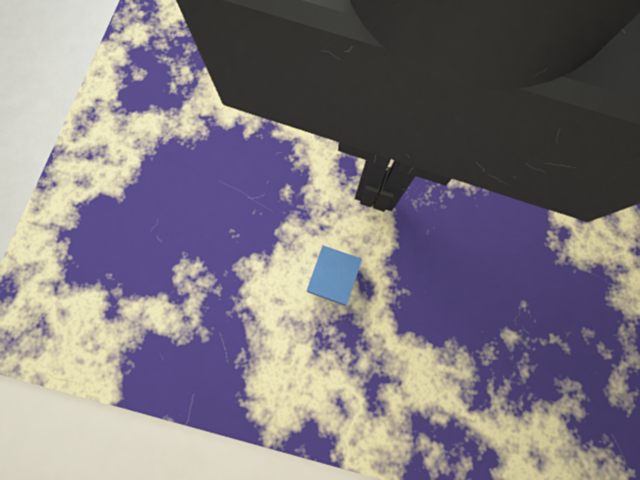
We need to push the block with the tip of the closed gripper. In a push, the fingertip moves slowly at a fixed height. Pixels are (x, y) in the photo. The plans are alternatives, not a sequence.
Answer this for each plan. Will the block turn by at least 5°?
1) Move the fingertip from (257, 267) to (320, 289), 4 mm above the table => Yes
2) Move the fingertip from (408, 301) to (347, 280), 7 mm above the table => No
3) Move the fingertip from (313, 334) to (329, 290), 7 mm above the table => No
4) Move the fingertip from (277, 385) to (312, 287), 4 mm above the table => Yes
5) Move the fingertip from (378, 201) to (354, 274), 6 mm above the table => Yes
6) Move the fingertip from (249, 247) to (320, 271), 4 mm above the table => No
